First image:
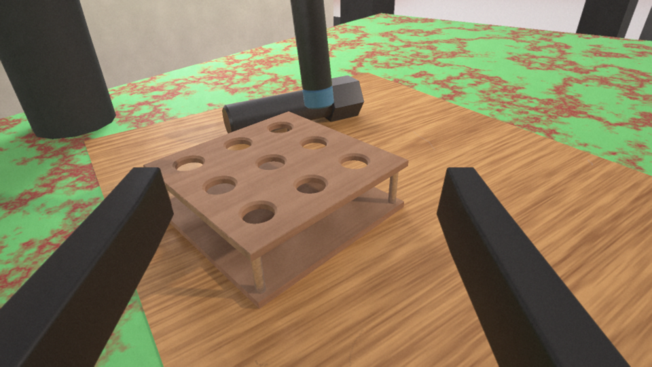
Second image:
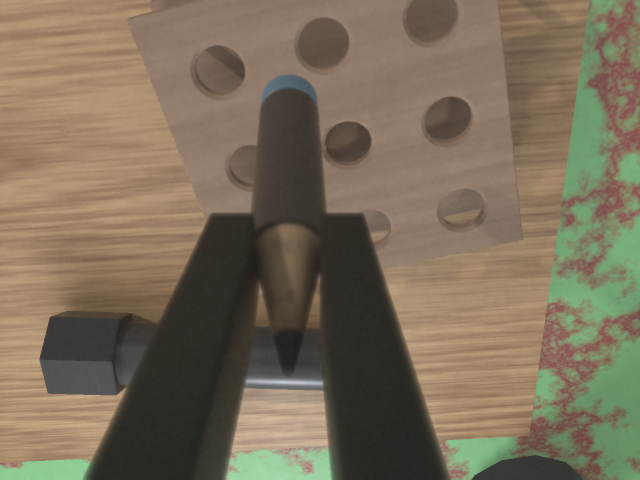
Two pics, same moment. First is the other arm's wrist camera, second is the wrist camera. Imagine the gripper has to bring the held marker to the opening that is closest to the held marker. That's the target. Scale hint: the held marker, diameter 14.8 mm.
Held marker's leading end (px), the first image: (319, 105)
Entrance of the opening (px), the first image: (310, 183)
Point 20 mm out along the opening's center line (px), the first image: (309, 150)
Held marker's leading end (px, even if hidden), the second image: (289, 99)
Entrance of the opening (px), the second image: (324, 45)
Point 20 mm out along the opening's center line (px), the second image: (324, 61)
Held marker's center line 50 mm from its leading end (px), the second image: (288, 204)
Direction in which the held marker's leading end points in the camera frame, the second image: [-0.04, -0.60, 0.80]
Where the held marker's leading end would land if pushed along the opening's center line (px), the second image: (294, 59)
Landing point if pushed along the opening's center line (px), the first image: (321, 175)
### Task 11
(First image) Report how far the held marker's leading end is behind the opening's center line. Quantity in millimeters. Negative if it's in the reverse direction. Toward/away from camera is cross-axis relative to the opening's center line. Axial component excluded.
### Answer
+8
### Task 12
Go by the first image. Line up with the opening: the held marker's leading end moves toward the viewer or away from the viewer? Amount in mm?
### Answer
Toward, 8 mm
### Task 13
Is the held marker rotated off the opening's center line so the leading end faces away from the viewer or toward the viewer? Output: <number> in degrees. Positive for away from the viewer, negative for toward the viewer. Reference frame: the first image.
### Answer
-4
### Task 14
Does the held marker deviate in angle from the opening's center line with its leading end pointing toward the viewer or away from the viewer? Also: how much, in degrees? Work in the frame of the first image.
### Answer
Toward, 4°
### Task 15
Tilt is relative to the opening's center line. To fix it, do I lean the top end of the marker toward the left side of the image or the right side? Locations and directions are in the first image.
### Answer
Right side
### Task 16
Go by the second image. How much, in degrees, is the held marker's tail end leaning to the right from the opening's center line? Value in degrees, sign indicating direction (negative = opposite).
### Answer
+2
